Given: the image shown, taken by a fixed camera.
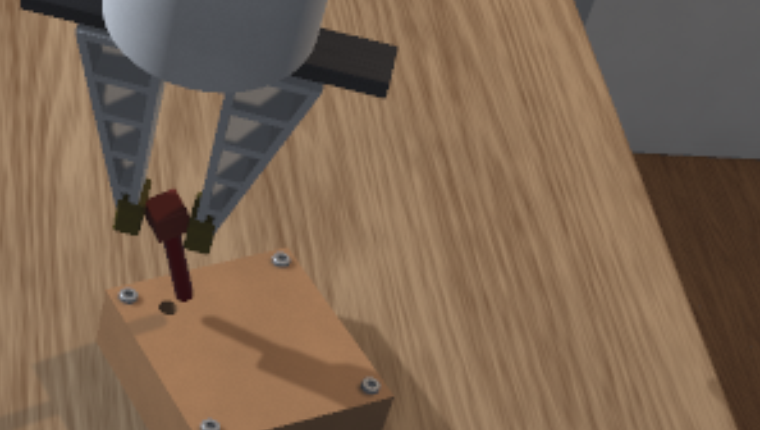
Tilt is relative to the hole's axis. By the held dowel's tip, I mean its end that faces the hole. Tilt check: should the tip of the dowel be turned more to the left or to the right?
left
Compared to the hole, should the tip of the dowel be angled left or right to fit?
Left.
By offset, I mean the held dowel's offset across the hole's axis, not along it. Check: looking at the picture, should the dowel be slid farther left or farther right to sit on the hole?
Farther left
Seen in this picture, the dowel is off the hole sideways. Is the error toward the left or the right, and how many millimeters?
Toward the right, 4.1 mm
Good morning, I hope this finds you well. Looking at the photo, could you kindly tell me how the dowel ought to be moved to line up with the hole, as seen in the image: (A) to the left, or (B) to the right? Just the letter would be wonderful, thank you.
A
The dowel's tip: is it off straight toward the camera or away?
Away, by 9°.
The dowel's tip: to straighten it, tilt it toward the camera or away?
Toward, by 9°.
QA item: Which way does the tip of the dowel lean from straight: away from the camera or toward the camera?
The tip leans 9° away from the camera.
